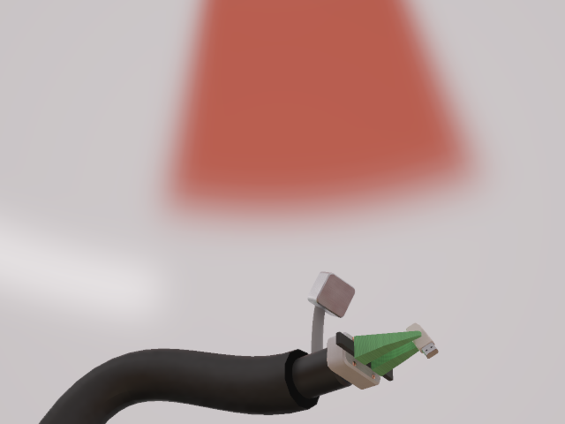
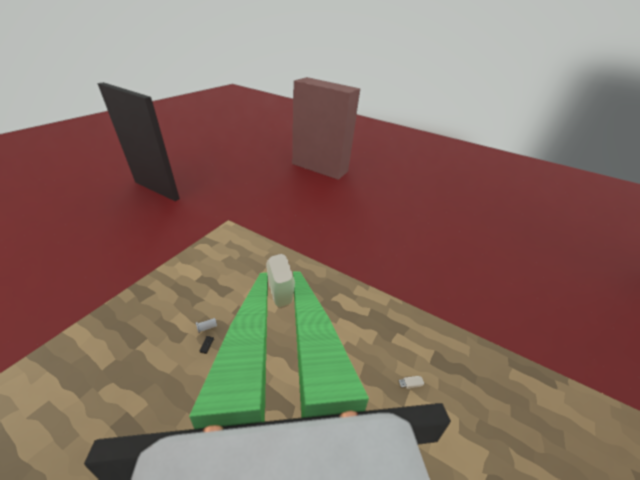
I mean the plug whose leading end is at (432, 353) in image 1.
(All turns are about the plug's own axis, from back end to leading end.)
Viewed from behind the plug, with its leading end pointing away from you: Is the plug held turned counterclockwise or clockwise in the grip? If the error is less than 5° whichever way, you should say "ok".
Counterclockwise
